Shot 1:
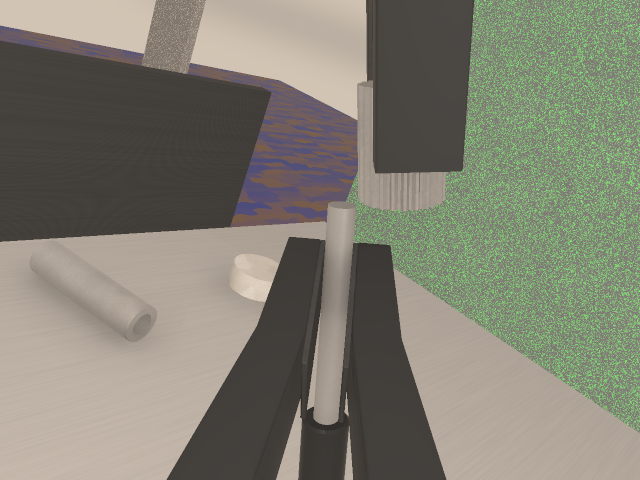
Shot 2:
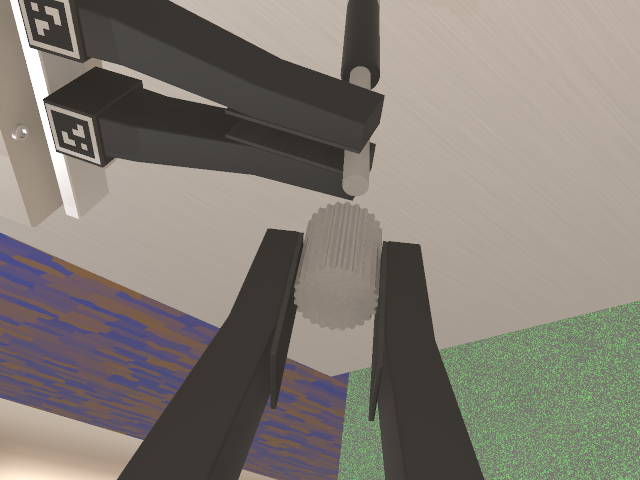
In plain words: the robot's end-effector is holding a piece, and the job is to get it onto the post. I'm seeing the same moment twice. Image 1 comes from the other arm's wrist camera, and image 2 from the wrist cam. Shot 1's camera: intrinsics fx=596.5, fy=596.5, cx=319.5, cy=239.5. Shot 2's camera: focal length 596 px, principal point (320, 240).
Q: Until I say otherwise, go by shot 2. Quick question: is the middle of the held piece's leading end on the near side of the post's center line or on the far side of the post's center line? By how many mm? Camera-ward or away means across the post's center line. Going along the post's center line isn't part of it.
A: far side, 12 mm
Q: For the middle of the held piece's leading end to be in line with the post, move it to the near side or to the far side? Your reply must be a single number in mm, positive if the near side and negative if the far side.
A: 12
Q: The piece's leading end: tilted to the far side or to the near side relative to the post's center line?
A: far side
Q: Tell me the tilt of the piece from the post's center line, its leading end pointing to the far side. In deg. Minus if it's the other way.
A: 6
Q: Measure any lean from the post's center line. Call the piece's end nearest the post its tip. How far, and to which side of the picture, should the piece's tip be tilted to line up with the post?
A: 3° to the left
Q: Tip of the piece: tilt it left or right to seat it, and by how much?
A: Left by 3°
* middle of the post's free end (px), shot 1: (342, 204)
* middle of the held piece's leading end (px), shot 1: (401, 197)
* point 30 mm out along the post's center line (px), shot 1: (353, 54)
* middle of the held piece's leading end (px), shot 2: (344, 233)
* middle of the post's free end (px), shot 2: (355, 185)
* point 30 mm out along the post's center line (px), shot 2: (351, 284)
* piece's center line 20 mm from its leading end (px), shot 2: (336, 290)
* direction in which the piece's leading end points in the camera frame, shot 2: [0.11, -0.60, 0.80]
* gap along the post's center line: 3 mm
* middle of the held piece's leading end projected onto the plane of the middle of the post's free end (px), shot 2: (344, 225)
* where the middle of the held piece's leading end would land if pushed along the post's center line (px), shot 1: (399, 210)
